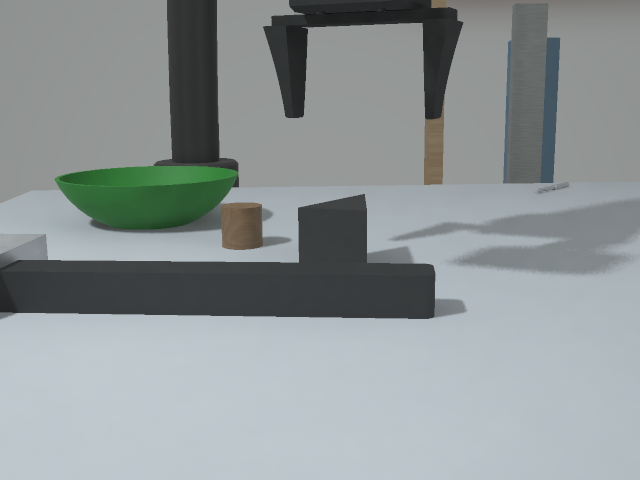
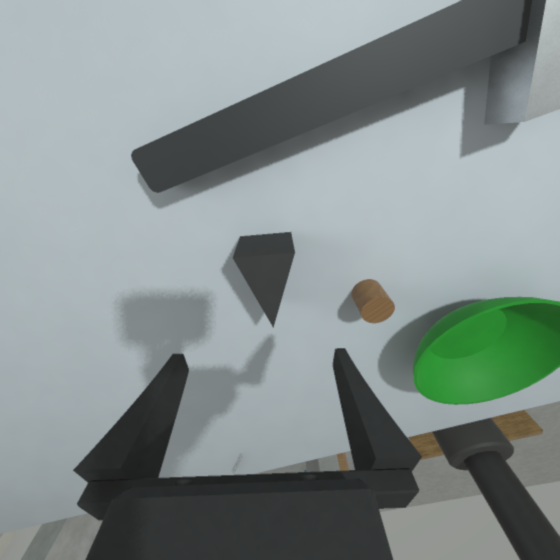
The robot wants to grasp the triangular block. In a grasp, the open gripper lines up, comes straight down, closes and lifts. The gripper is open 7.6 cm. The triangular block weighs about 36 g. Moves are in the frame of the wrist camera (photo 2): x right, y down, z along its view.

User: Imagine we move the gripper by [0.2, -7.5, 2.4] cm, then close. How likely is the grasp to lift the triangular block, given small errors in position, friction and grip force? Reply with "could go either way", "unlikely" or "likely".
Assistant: unlikely

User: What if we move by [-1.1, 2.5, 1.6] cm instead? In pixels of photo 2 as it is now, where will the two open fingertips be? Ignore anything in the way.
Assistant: [178, 394] and [307, 390]

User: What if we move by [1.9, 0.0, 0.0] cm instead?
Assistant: [223, 361] and [370, 356]

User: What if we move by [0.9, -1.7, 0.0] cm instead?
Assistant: [203, 329] and [350, 324]

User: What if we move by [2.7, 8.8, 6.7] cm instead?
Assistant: [253, 441] and [347, 438]

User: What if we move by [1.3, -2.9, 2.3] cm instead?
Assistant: [222, 300] and [345, 297]

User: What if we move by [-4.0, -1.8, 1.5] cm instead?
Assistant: [128, 321] and [259, 317]

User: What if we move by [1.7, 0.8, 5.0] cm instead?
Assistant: [237, 348] and [340, 344]
